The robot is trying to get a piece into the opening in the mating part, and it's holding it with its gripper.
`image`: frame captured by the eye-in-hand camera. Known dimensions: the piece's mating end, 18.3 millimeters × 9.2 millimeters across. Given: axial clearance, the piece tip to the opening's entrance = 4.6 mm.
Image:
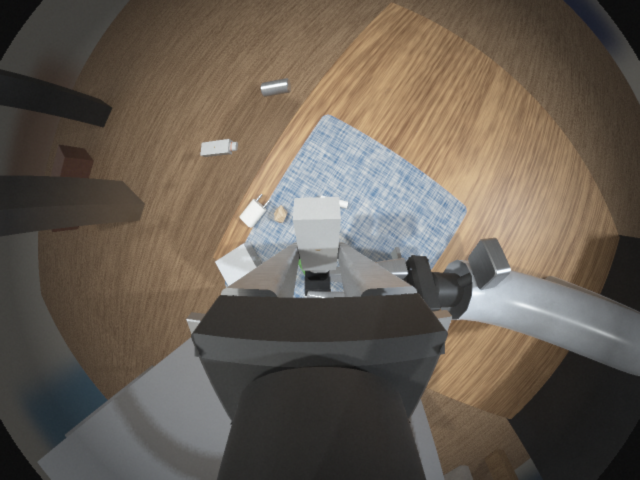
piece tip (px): (319, 268)
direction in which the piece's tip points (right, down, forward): [0.02, 0.54, 0.84]
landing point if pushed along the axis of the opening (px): (319, 270)
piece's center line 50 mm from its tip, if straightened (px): (319, 233)
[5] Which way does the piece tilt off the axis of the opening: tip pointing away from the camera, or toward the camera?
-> away
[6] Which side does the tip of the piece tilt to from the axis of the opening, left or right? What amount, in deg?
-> right, 1 deg
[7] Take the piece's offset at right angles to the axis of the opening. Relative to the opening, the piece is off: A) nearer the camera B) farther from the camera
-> B
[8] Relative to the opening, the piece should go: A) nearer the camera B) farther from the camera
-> A
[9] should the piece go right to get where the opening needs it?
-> no
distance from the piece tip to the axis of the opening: 5.2 mm
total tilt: 5 deg
